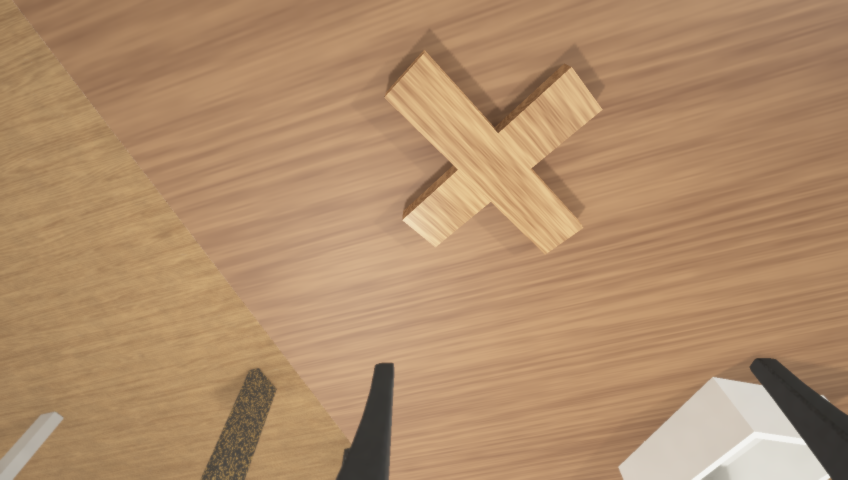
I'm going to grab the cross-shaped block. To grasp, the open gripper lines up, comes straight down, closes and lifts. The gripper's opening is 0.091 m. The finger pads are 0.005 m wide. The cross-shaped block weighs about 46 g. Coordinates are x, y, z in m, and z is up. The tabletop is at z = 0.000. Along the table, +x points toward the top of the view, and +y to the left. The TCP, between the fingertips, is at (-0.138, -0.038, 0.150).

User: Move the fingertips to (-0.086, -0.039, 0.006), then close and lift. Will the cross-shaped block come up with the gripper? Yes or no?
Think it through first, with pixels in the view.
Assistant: Open fingertips: (406, 55) and (589, 55)
Their height above the table: 0.006 m
Way in: clear.
The fingers overlap it by 0.005 m from their tips.
They only catch its edge, so the first finger pushes it aside.
Answer: No

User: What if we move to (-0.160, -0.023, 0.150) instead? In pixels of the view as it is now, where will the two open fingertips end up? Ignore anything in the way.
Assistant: (345, 418) and (663, 413)

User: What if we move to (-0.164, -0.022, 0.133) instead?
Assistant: (351, 375) and (627, 371)
